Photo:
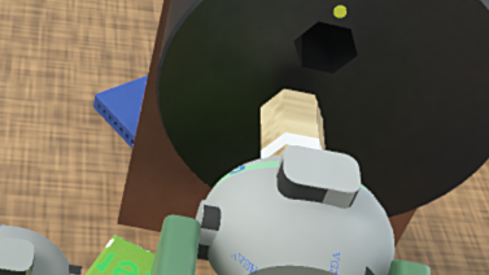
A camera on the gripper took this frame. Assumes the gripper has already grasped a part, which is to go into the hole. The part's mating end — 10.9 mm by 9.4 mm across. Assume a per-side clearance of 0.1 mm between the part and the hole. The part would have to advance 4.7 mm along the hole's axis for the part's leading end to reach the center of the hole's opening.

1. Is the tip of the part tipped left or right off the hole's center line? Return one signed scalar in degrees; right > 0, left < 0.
-2

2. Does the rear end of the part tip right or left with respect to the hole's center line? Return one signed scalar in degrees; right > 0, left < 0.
2

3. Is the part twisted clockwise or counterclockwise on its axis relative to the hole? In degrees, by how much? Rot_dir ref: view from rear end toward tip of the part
0 degrees

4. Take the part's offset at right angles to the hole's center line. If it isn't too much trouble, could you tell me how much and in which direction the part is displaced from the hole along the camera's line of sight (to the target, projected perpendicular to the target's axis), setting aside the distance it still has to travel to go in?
9.8 mm away from the camera

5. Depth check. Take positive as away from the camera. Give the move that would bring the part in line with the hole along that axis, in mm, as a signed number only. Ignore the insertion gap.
-9.8

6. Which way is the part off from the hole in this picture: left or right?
left

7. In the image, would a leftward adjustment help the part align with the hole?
No
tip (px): [291, 111]
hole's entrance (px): [325, 48]
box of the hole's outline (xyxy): [294, 22, 356, 72]
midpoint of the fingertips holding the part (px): [287, 261]
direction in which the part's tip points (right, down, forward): [0.02, -0.70, 0.72]
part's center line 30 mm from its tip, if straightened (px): [289, 246]
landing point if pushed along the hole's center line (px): [292, 94]
